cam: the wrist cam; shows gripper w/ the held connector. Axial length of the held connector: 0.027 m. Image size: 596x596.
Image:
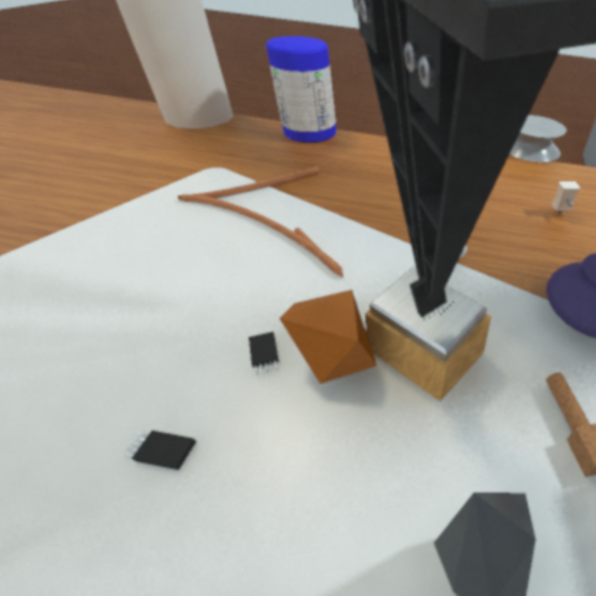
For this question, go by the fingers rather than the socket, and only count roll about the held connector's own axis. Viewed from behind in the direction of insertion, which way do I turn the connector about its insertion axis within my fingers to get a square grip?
Clockwise
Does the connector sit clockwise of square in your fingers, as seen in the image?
No
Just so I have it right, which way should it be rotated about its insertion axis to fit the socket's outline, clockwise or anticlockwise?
Anticlockwise
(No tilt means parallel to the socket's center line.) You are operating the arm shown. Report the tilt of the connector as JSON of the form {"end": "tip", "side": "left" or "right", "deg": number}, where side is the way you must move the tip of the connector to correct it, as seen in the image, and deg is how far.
{"end": "tip", "side": "left", "deg": 8}
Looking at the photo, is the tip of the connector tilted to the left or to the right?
To the right.
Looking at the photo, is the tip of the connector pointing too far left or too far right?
It's pointing too far right.
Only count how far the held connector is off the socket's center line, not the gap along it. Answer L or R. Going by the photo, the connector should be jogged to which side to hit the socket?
R
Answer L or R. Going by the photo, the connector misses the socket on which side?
L
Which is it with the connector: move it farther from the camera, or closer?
Move it farther from the camera, 12.8 mm.
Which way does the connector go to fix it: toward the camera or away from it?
Away from the camera, 12.8 mm.
